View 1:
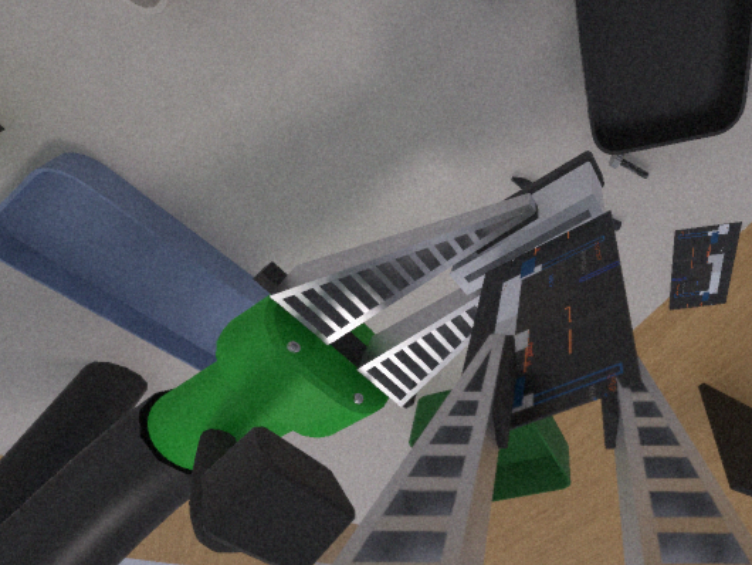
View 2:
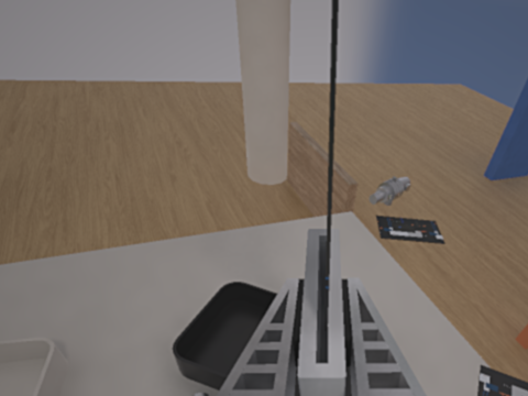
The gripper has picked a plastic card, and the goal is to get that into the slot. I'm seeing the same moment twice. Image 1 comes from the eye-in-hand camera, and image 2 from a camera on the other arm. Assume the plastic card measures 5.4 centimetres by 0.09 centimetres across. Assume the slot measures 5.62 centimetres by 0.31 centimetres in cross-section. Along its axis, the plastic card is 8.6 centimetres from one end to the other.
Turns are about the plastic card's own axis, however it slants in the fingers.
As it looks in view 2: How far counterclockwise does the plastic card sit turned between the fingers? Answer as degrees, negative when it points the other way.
28.3
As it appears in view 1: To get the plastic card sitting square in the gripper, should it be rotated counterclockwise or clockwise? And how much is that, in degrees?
clockwise, 28.3°
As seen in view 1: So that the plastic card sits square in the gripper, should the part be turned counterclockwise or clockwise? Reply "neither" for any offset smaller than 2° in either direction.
clockwise
